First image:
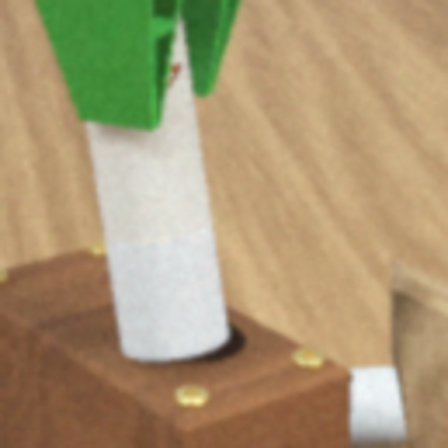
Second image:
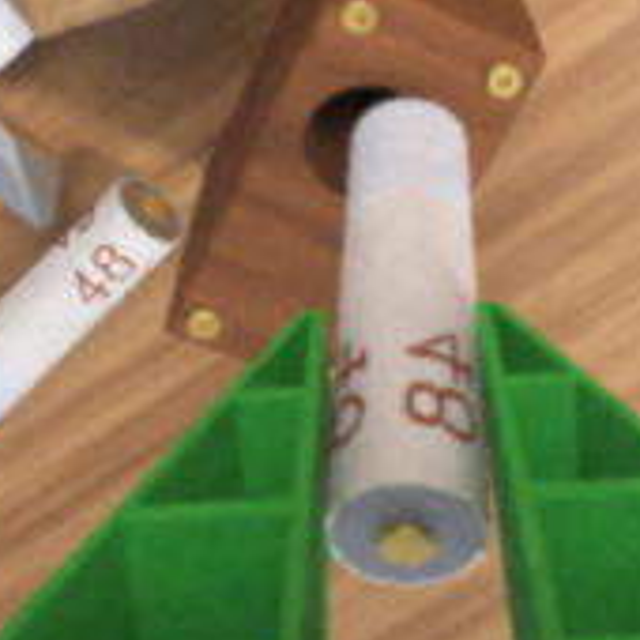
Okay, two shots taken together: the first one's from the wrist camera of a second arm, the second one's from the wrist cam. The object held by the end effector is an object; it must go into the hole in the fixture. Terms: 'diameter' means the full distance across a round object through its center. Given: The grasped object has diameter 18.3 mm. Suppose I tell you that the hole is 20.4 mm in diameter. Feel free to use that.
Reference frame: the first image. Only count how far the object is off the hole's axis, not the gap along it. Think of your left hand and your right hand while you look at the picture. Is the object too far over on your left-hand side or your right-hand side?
It's too far over on the left-hand side.
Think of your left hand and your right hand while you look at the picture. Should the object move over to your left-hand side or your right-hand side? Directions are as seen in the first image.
It should move over to the right-hand side.
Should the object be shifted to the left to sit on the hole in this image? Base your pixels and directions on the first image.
No
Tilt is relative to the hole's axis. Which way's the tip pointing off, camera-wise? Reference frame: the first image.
Toward the camera.
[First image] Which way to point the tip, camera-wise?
Away from the camera.
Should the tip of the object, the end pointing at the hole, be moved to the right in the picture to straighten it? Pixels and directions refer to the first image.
No
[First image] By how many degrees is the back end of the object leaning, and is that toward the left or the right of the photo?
10°, toward the left.
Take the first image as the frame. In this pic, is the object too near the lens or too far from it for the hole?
Too near
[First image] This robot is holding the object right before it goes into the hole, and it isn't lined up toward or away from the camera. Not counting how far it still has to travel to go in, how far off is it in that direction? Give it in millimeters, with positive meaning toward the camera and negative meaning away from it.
+6.4 mm
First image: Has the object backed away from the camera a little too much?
No
